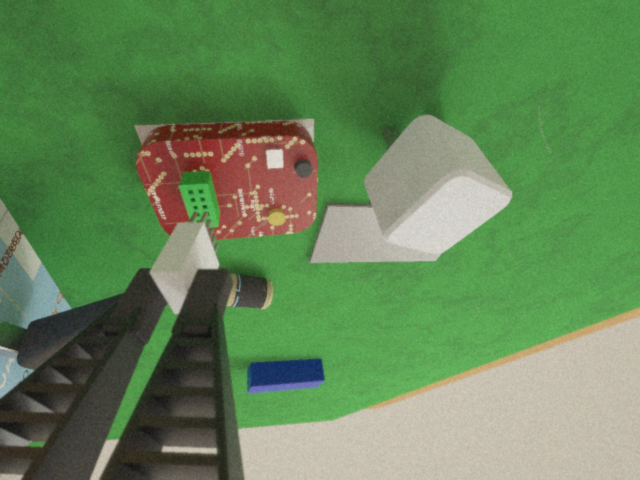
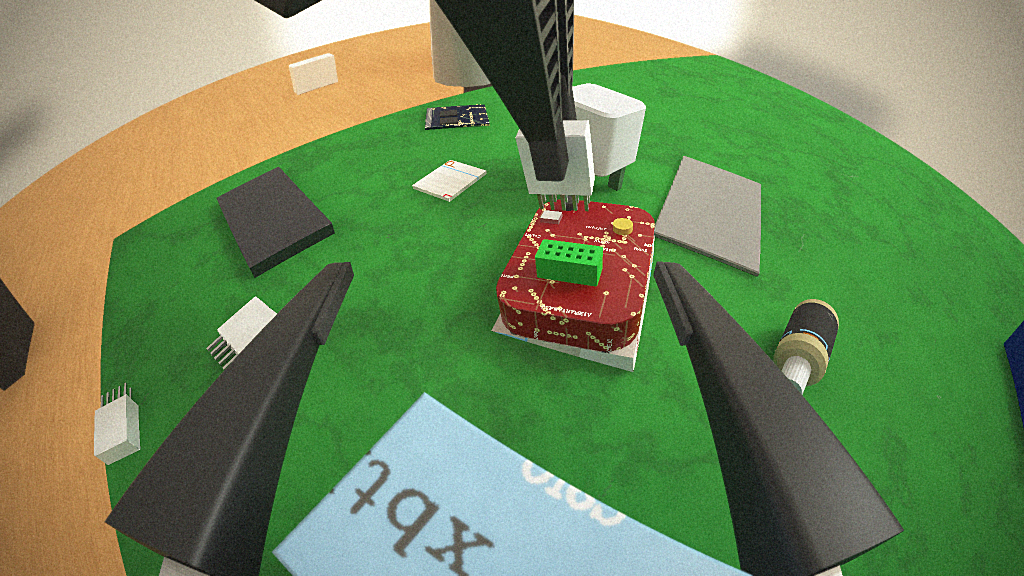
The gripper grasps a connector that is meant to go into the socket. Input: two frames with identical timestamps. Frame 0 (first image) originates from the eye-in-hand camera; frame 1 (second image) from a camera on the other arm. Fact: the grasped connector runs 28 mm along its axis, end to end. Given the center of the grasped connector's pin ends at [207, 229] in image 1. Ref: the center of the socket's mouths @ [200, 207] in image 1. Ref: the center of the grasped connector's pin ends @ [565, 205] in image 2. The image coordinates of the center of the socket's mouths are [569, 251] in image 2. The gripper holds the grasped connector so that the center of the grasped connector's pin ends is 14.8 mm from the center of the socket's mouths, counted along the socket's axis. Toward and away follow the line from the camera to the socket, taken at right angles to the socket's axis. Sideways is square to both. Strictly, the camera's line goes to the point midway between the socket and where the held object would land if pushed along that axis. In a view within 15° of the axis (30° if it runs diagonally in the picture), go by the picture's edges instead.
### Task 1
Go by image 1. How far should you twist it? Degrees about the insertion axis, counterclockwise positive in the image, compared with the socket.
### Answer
-4

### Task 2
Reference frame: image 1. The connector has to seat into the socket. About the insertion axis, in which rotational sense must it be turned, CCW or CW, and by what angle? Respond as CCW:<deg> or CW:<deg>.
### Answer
CW:4

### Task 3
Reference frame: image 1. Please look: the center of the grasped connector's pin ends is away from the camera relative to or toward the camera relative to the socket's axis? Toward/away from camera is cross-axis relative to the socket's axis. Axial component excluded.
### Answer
Toward

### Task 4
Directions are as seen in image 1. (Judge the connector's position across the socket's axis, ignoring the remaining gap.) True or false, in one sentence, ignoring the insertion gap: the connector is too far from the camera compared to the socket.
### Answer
False, it is not too far from the camera.

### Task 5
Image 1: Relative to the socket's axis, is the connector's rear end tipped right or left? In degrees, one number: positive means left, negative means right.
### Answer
11

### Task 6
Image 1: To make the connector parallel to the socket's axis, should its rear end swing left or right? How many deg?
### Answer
Right, 11°

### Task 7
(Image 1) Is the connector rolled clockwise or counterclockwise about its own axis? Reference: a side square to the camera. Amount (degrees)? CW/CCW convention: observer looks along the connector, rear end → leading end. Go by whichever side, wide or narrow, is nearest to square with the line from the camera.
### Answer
Counterclockwise, 33°
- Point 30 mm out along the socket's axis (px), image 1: [190, 266]
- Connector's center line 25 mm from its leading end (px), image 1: [180, 286]
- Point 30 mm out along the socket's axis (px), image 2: [565, 167]
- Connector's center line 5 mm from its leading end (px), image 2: [563, 193]
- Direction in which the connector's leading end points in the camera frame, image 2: [0.21, 0.59, 0.78]
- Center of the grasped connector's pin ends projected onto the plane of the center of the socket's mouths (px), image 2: [567, 243]
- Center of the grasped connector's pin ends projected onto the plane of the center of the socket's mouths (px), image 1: [210, 202]
